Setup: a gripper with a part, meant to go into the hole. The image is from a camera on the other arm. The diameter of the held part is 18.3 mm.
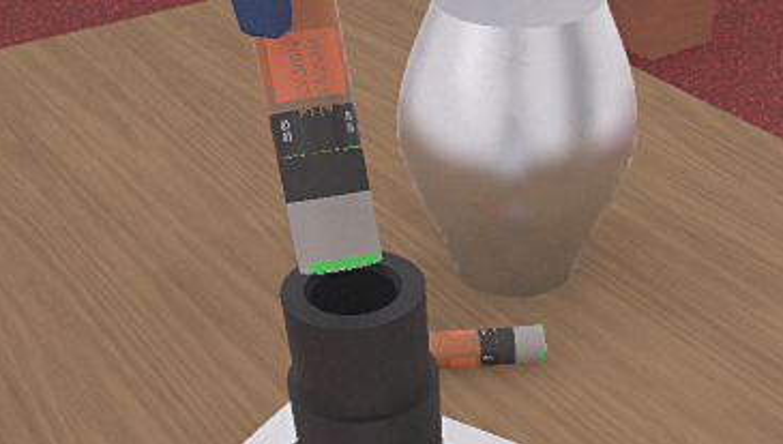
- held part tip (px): (341, 267)
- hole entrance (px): (353, 287)
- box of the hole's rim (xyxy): [310, 264, 395, 311]
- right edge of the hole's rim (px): (395, 283)
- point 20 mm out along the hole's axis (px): (343, 204)
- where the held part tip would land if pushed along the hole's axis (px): (343, 283)

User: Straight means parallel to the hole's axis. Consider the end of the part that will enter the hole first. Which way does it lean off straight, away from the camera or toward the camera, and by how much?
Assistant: Toward the camera, 27°

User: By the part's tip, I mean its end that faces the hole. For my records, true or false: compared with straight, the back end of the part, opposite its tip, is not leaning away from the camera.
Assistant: False

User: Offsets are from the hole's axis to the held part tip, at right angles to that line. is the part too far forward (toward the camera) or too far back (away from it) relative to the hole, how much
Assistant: too far back, 1.8 mm

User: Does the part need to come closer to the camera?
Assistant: Yes.

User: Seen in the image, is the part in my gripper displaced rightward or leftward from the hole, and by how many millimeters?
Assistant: Leftward, 2.0 mm

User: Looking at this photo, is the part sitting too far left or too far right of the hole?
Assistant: It's sitting too far left.

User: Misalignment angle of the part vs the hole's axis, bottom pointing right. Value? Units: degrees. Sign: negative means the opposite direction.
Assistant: 4

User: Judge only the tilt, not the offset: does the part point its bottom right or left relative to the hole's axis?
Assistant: right
